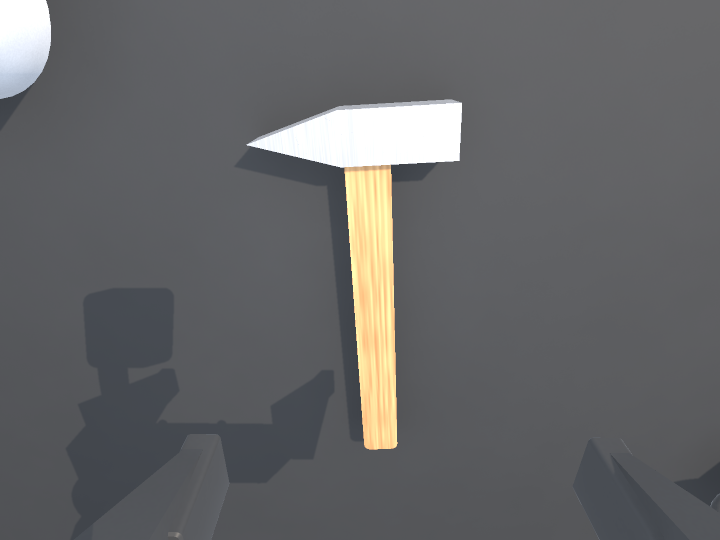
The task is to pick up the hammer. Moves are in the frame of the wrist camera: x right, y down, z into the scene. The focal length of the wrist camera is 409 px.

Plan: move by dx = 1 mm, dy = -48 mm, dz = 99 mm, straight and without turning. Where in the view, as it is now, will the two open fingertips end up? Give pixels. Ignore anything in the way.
[295, 261] and [468, 263]

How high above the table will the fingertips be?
24 mm

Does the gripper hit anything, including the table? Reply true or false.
false

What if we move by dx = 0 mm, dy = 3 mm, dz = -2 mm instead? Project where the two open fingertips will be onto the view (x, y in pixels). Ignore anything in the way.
[222, 475] and [583, 479]
